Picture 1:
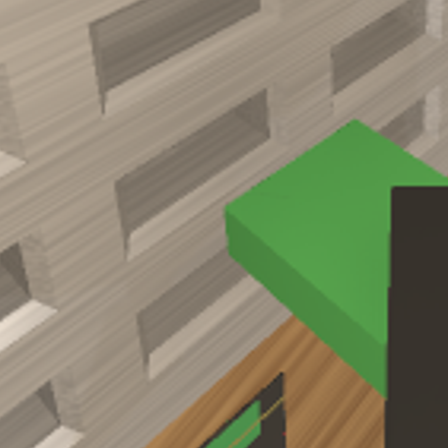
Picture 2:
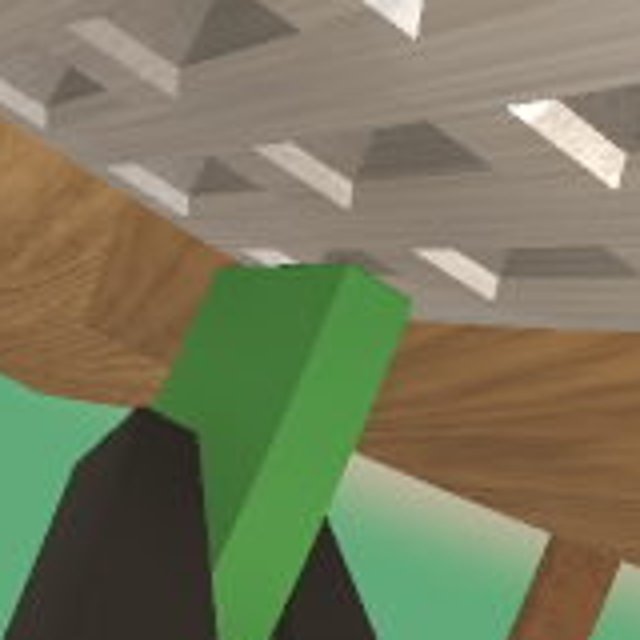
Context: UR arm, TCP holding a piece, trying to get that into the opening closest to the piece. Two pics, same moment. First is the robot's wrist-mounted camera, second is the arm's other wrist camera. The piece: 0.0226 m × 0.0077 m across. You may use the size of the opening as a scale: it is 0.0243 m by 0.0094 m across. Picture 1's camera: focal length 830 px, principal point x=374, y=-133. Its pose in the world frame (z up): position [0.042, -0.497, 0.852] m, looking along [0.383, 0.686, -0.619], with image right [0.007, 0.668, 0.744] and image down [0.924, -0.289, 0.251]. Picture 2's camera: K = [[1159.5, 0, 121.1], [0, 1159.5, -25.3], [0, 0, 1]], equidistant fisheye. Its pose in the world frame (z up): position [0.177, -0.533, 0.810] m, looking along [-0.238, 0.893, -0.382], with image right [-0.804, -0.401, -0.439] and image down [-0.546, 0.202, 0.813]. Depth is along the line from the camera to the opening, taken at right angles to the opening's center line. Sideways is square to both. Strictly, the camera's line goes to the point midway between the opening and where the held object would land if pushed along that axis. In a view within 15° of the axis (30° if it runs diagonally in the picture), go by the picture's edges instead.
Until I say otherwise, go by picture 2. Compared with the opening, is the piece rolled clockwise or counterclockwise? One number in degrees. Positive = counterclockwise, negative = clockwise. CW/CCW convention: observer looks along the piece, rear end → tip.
0
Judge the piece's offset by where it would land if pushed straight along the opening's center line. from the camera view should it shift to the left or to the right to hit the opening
to the right
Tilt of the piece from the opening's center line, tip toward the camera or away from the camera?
away
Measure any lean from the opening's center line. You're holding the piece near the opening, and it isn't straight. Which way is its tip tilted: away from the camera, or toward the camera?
away
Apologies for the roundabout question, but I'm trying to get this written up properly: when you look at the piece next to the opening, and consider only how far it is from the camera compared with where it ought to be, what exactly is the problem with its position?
It's too far from the camera
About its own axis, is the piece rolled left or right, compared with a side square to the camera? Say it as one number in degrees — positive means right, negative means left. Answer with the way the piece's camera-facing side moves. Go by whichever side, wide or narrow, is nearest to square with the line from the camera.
31
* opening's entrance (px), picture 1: x=211, y=163
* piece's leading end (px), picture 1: x=294, y=181
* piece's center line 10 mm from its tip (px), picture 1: x=346, y=221
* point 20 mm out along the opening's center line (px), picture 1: x=312, y=240
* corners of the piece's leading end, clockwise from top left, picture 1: x=222, y=206, x=354, y=117, x=355, y=160, x=227, y=253
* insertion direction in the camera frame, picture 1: [-0.74, -0.25, 0.62]
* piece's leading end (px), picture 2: x=309, y=282
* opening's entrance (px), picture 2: x=383, y=171
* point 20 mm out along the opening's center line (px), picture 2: x=297, y=368
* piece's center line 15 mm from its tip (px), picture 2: x=245, y=428
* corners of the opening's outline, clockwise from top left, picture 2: x=277, y=156, x=429, y=135, x=504, y=188, x=345, y=200
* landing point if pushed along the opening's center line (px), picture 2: x=355, y=176
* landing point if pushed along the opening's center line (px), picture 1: x=239, y=142
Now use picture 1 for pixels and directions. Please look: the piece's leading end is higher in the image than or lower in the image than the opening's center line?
higher
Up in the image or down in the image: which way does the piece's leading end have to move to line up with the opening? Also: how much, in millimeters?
down, 4.3 mm
